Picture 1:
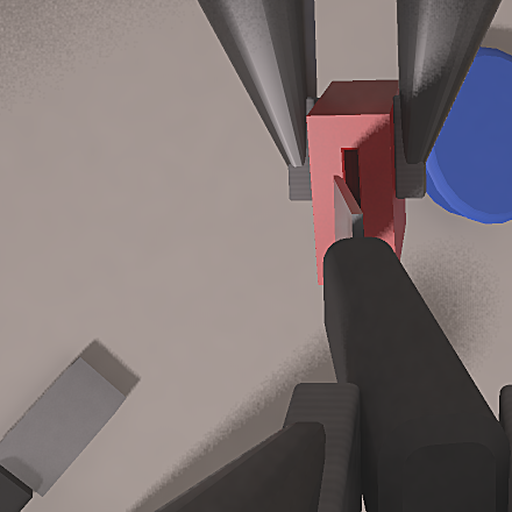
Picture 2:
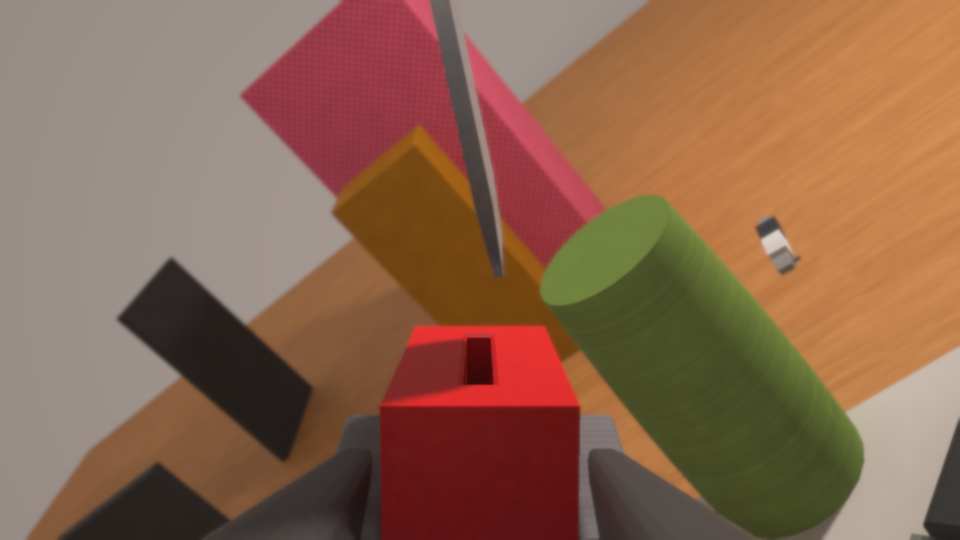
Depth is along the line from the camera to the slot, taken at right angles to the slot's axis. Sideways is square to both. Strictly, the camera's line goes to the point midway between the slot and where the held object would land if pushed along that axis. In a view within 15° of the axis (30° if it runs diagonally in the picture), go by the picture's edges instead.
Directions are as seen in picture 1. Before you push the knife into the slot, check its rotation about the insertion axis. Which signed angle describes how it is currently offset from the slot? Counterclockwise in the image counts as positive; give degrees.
-2°

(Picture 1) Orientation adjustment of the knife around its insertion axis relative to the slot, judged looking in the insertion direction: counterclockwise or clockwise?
counterclockwise

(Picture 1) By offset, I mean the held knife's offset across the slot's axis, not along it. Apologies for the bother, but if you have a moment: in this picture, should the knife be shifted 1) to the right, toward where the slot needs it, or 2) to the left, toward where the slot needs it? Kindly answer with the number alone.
1

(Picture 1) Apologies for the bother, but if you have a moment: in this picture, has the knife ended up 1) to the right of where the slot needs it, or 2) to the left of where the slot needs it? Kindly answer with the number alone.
2

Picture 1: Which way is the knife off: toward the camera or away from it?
Away from the camera, 2.6 mm.

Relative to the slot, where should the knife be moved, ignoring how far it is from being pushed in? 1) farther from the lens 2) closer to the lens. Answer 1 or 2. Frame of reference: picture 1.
2

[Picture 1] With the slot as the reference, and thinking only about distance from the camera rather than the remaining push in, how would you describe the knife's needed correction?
Closer to the camera

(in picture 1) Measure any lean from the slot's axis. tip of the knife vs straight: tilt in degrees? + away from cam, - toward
+11°

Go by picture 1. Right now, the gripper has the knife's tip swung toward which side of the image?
Left
